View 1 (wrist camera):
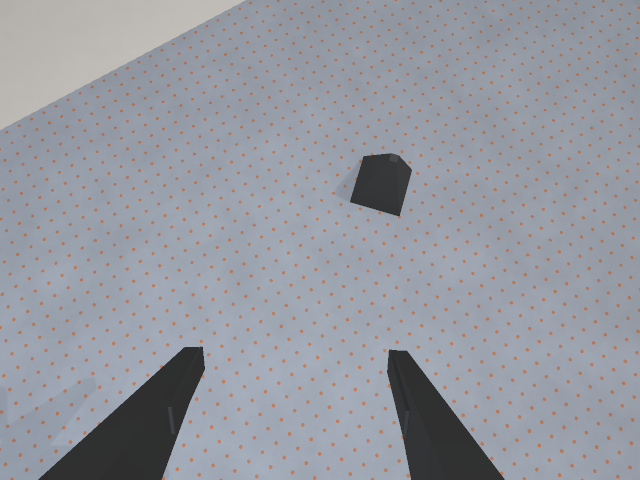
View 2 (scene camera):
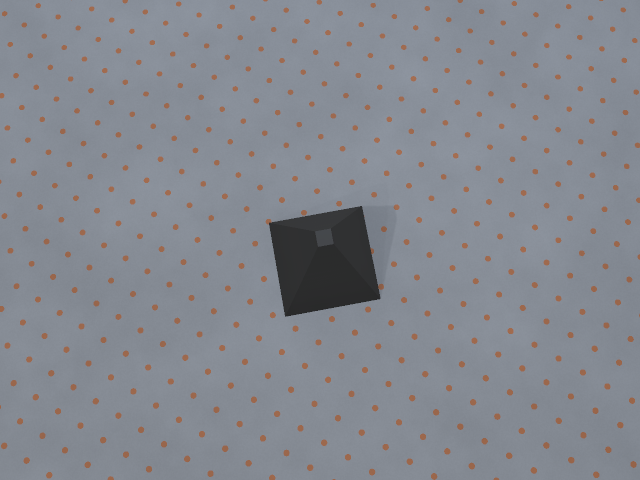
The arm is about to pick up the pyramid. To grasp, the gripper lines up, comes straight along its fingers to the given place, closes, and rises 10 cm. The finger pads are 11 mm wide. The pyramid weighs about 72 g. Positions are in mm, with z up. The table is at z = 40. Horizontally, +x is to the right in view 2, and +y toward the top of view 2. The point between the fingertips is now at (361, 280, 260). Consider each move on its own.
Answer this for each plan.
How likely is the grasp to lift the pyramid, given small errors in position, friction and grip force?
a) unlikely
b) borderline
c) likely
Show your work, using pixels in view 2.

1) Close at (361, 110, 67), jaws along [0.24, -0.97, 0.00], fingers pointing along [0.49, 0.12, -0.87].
Open fingertips: (298, 183) and (332, 324)
Their height above the table: 27 mm
Way in: clear.
The fingers overlap it by 23 mm from their tips.
Width at the pads: 37 mm
Once gripped, the pads press on it about 20° from head-on.
Weight: about 72 g
Center of mass: (324, 255)
The pads can hold that.
Answer: c

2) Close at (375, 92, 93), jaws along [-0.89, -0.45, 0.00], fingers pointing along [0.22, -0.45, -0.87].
Open fingertips: (269, 317) and (414, 244)
Their height above the table: 53 mm
Way in: clear.
The fingers overlap it by 25 mm from their tips.
They meet a corner or a slope.
That's too steep for friction to hold.
Answer: a
